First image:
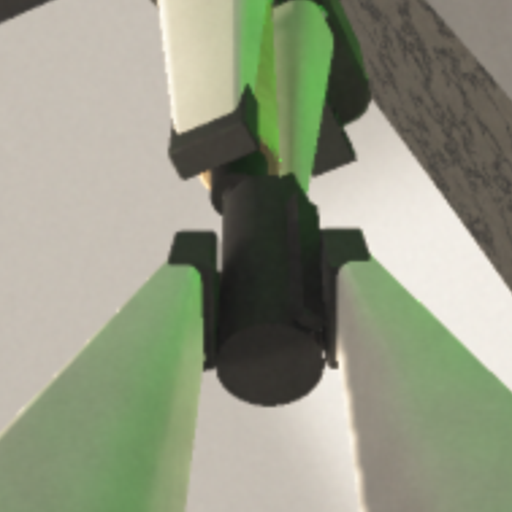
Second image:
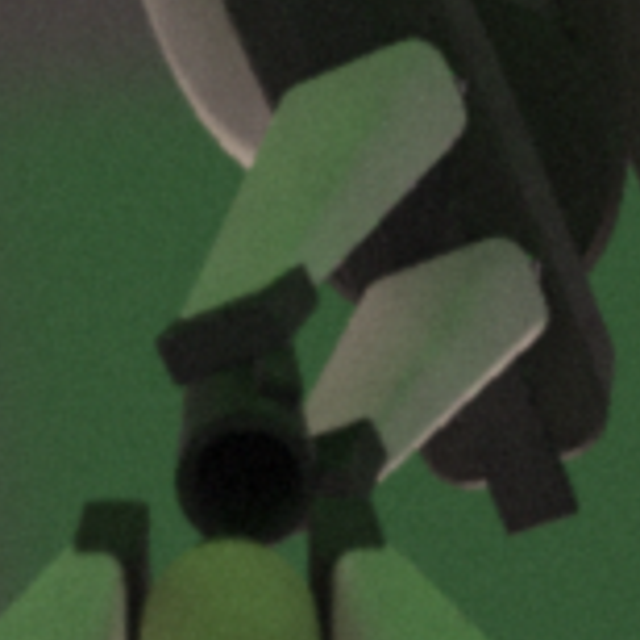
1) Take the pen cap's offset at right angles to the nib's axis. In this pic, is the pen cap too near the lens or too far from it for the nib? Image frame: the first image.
Too near
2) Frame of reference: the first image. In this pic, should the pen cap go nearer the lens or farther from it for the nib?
Farther
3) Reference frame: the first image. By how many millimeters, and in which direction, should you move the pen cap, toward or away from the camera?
4.3 mm away from the camera
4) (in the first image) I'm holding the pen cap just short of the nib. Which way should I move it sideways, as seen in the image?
Left.
